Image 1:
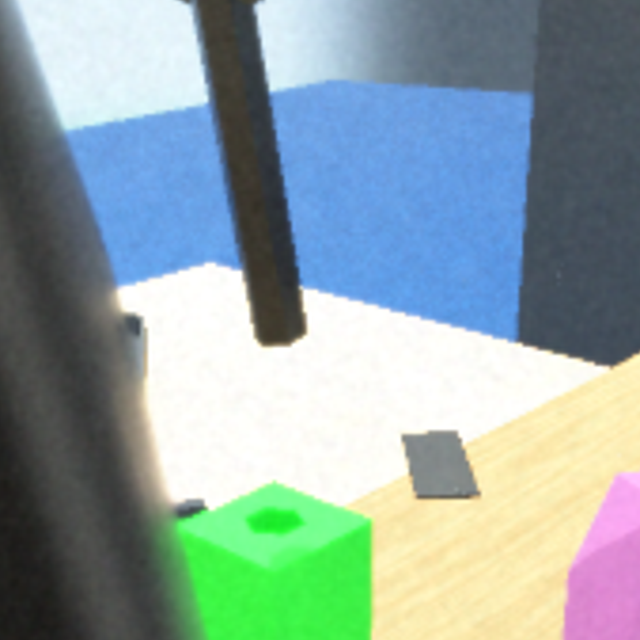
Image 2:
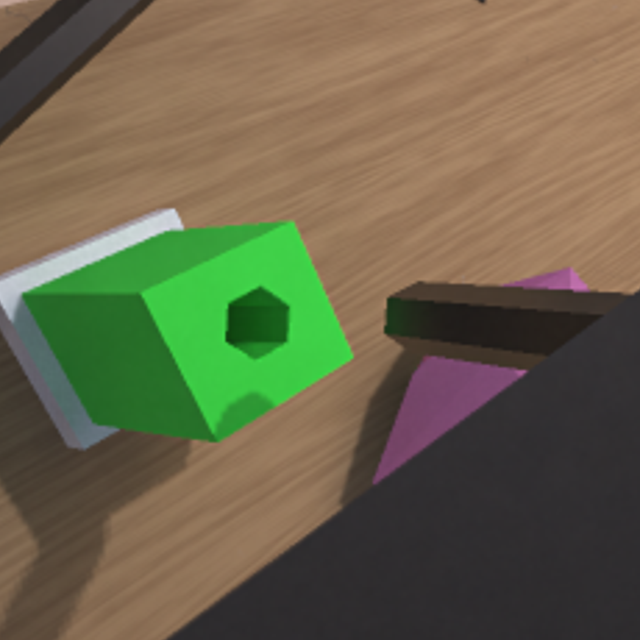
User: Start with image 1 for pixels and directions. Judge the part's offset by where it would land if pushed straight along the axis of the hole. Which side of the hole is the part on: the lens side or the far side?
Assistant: the far side
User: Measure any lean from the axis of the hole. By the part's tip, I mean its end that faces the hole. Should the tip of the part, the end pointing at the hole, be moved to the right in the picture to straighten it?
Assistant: No
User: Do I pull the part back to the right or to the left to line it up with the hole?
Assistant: left
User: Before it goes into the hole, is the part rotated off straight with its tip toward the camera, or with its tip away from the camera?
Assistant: It's rotated with its tip away from the camera.
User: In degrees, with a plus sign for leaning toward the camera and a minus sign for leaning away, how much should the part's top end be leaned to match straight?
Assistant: -5°
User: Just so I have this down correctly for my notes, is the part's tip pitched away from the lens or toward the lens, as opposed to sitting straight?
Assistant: Away
